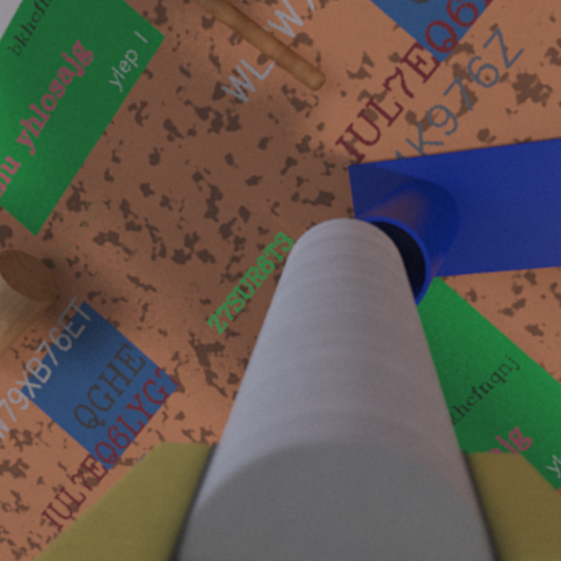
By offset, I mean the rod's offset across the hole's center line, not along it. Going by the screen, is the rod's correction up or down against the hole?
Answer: The correction is down on the screen.

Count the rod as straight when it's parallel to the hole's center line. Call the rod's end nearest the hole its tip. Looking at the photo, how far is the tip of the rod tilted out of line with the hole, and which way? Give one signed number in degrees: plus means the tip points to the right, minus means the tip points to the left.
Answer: -12.8°

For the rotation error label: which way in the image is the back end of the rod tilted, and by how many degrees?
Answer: Right, 12.8°
